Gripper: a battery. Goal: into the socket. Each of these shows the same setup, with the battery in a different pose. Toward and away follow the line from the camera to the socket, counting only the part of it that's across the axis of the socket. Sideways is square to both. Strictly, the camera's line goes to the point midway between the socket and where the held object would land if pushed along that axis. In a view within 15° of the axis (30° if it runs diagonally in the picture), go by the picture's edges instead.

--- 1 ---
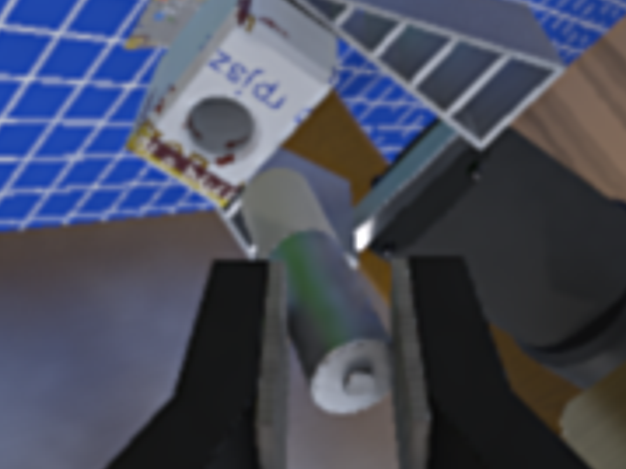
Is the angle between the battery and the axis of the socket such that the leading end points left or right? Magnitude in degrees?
Left, 16°
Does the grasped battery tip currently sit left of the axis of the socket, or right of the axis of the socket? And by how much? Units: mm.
Right, 13.5 mm
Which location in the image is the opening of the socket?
[219, 130]
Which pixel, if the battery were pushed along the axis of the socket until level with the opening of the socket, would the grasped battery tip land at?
[279, 141]
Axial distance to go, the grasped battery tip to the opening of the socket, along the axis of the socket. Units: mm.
21.2 mm

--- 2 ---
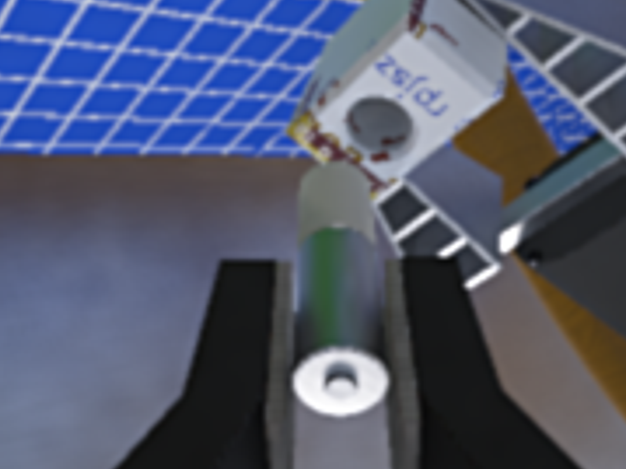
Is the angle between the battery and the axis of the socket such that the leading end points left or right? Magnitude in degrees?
Left, 12°
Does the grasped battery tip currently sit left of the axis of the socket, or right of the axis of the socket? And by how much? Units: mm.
Left, 4.7 mm
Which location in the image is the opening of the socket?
[377, 129]
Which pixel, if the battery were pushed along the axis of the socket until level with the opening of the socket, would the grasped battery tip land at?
[356, 125]
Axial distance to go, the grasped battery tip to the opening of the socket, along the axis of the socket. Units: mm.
23.0 mm

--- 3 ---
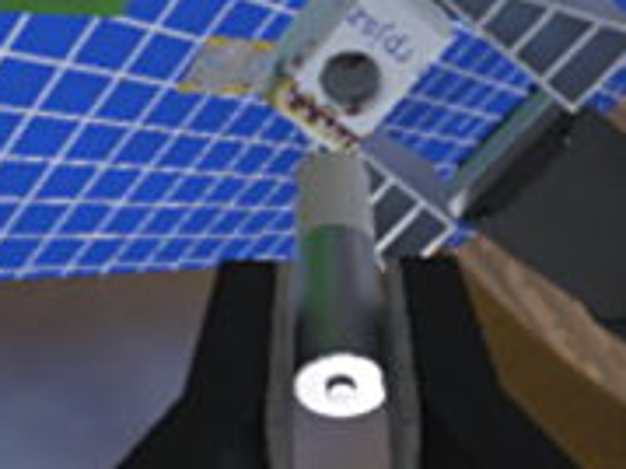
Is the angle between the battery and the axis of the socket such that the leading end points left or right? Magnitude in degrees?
0°
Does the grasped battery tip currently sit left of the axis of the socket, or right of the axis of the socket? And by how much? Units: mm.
Left, 5.3 mm
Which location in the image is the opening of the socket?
[350, 81]
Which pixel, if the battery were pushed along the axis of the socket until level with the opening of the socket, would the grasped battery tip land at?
[330, 93]
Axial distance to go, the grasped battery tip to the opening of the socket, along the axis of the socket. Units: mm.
45.4 mm

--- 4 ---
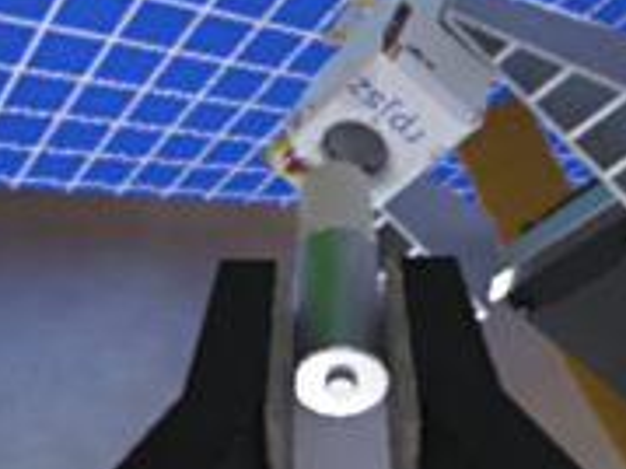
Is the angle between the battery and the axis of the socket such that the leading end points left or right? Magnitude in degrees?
Left, 16°
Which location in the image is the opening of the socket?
[352, 154]
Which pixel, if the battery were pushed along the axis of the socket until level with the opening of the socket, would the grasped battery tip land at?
[352, 155]
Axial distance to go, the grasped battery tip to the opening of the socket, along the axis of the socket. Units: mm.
13.4 mm

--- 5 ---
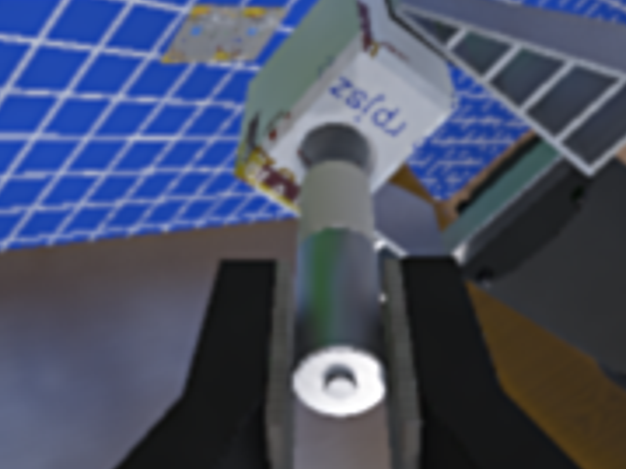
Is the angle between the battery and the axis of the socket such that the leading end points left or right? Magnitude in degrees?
0°
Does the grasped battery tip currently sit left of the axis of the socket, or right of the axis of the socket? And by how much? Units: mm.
0.0 mm
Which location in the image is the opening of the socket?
[334, 157]
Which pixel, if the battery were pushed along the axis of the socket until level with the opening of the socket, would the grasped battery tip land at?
[334, 157]
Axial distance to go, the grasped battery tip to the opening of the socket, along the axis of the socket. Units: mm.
12.1 mm

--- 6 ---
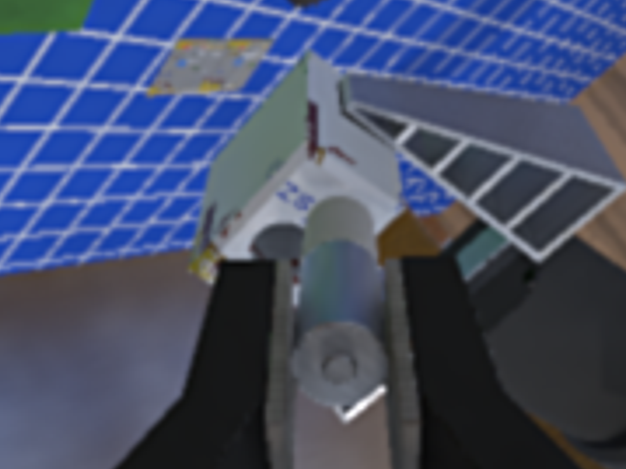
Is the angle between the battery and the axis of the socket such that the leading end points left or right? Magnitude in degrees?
Right, 2°
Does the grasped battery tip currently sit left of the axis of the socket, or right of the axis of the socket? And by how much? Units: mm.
Right, 11.6 mm
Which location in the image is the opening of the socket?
[284, 254]
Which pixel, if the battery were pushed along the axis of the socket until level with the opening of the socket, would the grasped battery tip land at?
[338, 208]
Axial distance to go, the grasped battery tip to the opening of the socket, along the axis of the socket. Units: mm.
6.8 mm

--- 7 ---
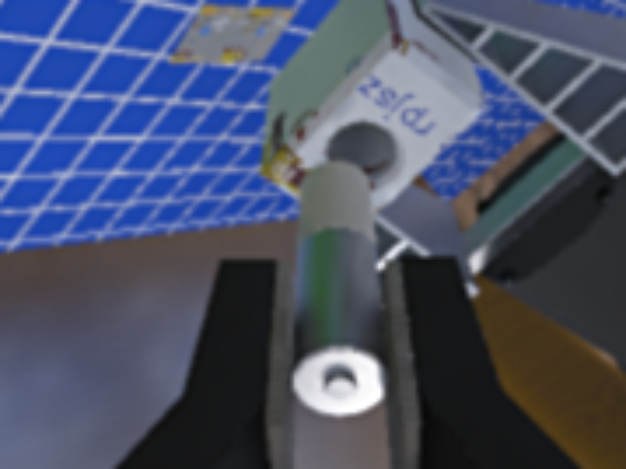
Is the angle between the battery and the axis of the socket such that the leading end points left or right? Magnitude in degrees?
0°
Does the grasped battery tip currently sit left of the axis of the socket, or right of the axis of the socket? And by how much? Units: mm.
Left, 5.9 mm
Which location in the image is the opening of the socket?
[362, 156]
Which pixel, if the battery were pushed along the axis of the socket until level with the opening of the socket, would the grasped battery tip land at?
[334, 159]
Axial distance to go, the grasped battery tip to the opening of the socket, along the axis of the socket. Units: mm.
11.4 mm

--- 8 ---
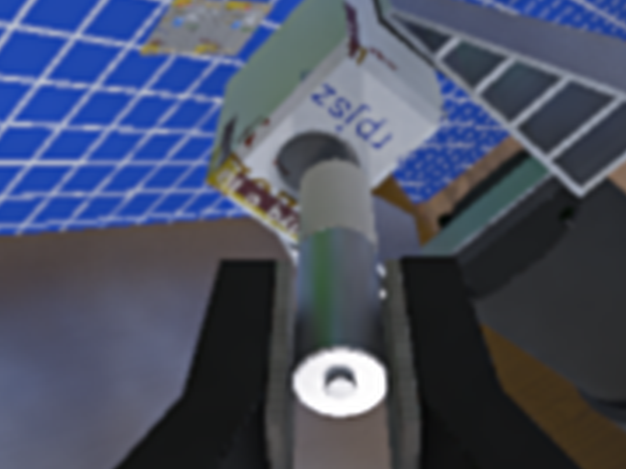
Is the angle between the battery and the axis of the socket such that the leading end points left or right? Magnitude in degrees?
0°
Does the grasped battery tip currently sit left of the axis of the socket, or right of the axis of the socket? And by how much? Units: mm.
Right, 4.3 mm
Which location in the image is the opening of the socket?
[313, 168]
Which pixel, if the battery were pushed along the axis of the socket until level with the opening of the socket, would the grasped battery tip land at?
[335, 181]
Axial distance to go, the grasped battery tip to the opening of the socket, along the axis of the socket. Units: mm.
2.4 mm
